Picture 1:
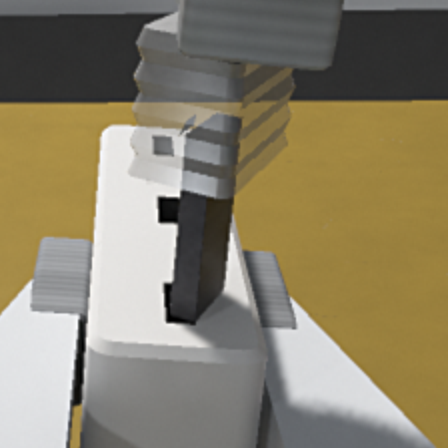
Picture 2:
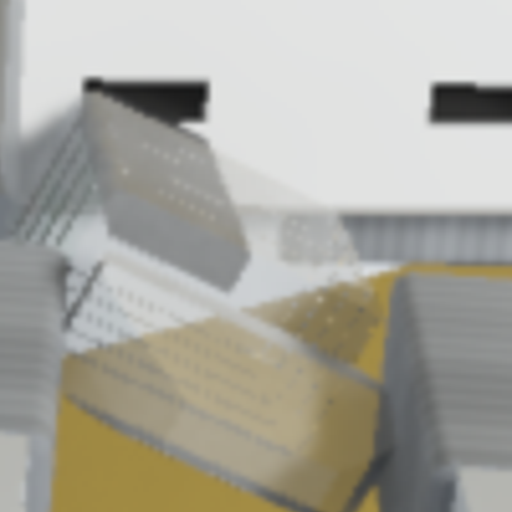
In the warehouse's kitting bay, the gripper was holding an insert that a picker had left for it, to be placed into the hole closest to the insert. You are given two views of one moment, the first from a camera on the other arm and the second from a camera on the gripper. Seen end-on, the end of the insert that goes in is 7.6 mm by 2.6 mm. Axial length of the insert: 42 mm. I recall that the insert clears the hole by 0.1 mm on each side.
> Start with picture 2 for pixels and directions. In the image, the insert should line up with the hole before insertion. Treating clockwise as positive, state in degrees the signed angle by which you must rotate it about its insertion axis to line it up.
-26.2°
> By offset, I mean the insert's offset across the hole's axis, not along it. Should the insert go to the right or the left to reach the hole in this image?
The right
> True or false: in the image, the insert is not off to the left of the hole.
False
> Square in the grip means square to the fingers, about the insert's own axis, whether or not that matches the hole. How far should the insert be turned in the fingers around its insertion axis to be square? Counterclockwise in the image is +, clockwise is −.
24.9°
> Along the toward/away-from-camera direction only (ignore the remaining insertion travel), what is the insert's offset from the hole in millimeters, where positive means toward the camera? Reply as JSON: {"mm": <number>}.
{"mm": -2}
